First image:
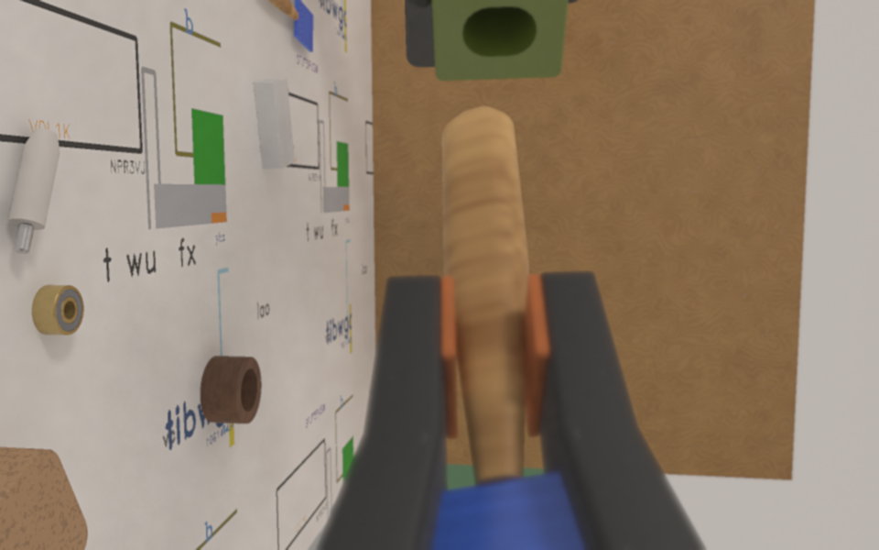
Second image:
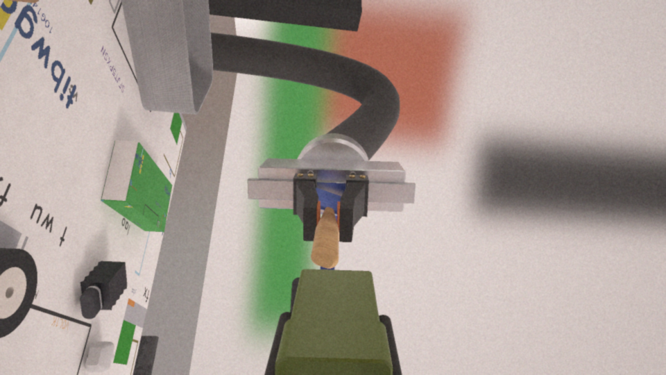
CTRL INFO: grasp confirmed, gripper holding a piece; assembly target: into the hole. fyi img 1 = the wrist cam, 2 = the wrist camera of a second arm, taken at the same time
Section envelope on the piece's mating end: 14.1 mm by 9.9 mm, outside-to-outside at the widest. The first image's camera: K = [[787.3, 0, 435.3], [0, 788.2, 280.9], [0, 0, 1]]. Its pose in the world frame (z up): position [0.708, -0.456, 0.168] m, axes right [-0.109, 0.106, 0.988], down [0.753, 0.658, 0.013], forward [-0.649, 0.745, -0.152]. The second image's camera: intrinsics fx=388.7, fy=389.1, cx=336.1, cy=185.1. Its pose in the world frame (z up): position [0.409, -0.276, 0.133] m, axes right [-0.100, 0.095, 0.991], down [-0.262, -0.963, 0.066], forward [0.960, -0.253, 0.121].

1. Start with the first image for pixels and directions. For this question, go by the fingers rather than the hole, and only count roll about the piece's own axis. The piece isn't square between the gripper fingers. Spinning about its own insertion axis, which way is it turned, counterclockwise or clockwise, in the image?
counterclockwise
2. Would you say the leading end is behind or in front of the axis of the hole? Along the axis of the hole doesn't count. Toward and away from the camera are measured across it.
behind
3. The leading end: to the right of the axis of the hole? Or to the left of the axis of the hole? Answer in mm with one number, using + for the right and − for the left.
-6.1
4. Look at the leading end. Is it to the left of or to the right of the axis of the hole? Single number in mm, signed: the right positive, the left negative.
-6.1
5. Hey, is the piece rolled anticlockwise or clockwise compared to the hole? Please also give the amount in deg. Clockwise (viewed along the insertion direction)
anticlockwise, 17.8°
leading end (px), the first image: [477, 120]
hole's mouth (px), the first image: [499, 32]
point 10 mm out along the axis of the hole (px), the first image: [502, 57]
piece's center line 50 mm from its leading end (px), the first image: [489, 319]
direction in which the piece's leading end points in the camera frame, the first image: [0.00, -0.75, 0.66]
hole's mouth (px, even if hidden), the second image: [335, 296]
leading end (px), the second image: [324, 261]
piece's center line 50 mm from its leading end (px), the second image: [327, 225]
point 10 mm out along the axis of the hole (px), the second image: [336, 284]
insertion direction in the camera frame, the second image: [-0.01, 0.26, -0.97]
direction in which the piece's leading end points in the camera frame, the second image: [-0.01, 0.26, -0.97]
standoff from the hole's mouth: 29.5 mm
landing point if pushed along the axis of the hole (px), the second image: [321, 293]
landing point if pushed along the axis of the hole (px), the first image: [472, 38]
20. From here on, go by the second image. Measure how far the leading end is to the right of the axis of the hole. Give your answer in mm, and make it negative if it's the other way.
-6.1
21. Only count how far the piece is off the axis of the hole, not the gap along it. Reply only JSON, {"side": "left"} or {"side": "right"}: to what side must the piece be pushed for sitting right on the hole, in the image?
{"side": "right"}
